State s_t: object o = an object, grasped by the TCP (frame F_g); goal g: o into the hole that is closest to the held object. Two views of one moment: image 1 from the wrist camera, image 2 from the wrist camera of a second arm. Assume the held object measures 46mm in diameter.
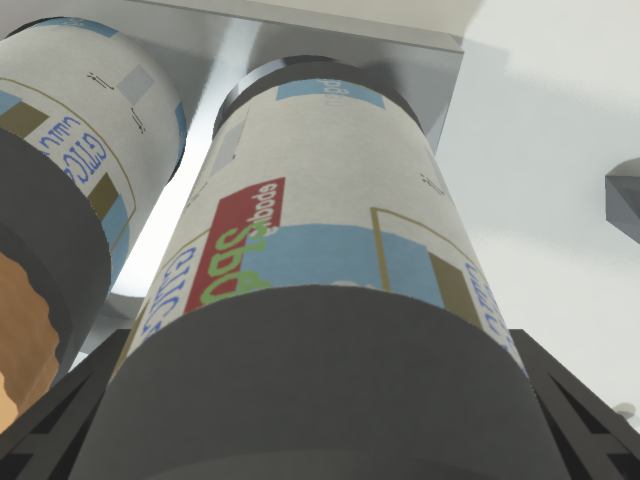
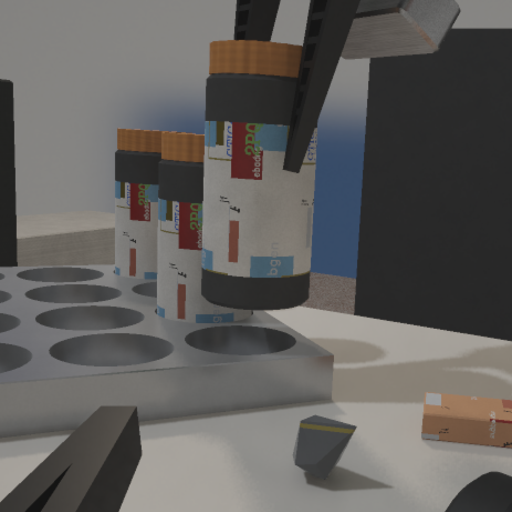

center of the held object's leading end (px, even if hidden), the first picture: (319, 166)
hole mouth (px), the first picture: (308, 153)
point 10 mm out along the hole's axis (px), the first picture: (307, 170)
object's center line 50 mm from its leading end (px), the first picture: (319, 315)
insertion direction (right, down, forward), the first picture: [0.00, -0.53, 0.85]
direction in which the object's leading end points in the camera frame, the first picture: [0.00, -0.53, 0.85]
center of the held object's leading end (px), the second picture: (255, 299)
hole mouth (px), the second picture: (241, 339)
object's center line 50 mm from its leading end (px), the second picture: (259, 181)
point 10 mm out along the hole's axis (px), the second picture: (241, 316)
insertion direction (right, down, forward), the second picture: [-0.06, 0.98, 0.19]
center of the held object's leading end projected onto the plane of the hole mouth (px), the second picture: (253, 339)
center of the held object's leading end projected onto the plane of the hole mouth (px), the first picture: (319, 135)
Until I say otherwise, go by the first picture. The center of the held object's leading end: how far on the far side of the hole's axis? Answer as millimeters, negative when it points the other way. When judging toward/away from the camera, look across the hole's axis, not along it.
-4.8
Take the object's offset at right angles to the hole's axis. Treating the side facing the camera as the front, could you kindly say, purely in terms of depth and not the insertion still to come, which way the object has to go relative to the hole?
Toward the back
